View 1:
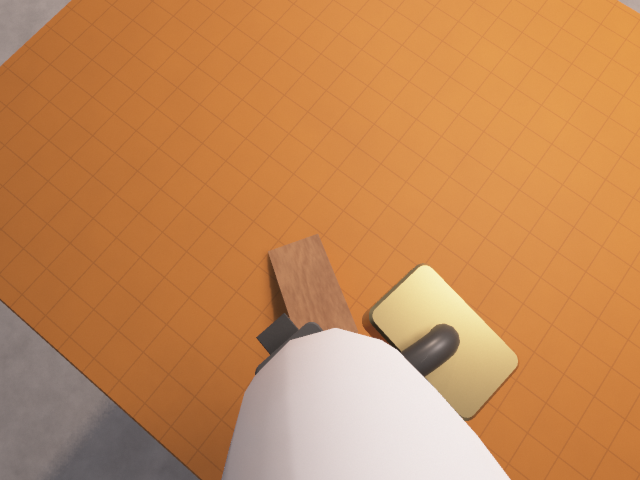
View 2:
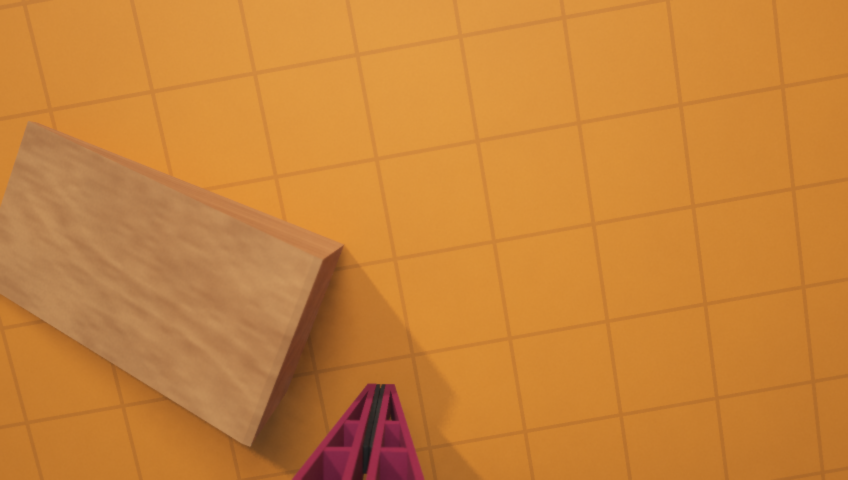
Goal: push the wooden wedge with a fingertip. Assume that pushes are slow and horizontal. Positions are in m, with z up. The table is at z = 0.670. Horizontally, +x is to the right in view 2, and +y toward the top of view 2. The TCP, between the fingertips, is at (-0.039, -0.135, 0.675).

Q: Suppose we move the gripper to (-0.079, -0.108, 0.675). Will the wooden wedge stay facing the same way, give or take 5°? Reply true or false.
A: true
